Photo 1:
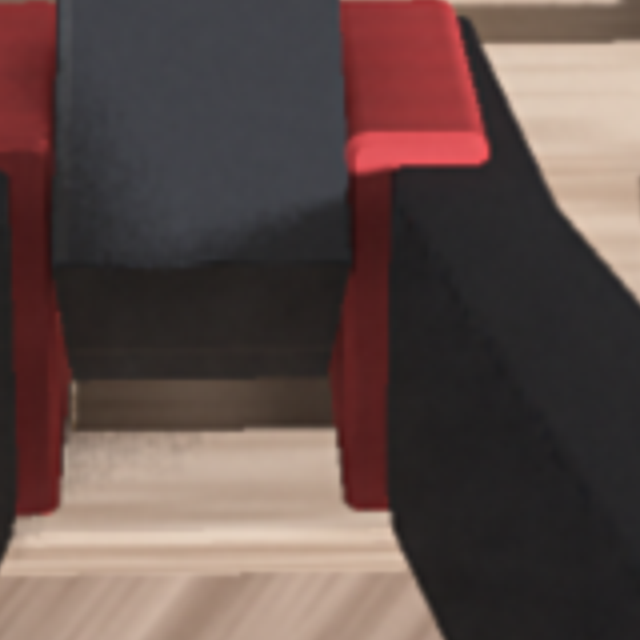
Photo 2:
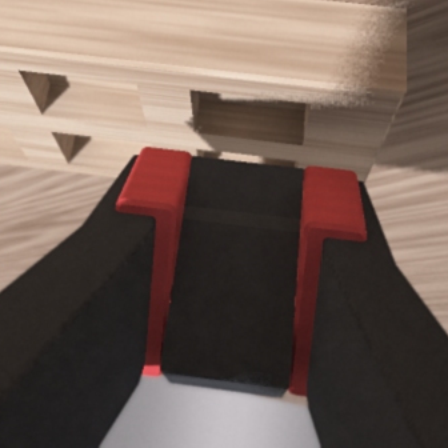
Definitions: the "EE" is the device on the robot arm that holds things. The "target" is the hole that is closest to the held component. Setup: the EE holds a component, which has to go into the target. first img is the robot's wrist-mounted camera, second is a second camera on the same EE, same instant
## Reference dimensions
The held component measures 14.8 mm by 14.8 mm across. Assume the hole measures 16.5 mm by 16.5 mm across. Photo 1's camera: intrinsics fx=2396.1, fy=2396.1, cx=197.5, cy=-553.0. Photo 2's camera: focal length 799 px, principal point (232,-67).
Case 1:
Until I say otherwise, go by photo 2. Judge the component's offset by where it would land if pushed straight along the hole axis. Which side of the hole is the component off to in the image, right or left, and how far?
Right, 0.6 mm
